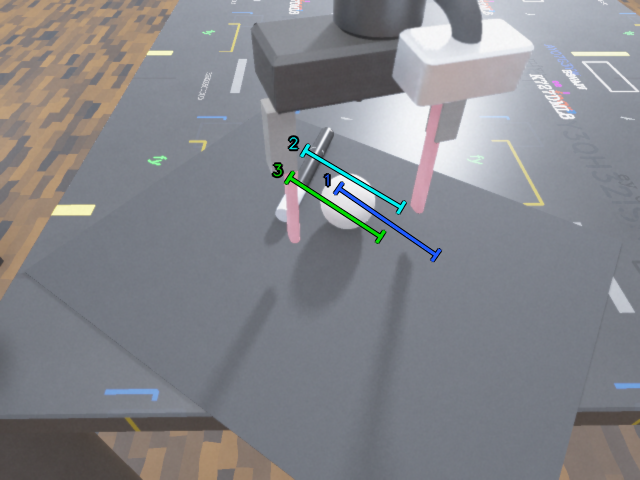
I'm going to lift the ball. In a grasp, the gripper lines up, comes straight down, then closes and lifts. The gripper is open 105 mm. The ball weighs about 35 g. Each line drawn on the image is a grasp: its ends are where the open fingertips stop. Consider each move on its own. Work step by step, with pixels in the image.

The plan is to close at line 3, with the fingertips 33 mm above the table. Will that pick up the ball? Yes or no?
Open fingertips: (289, 177) and (380, 236)
Way in: clear.
The fingers overlap it by 10 mm from their tips.
They meet a corner or a slope.
That's too steep for friction to hold.
Answer: No

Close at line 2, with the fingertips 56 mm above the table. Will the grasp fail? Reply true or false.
Open fingertips: (305, 150) and (401, 207)
Way in: clear.
Between the pads: nothing. They close 9 mm short of it.
Answer: true
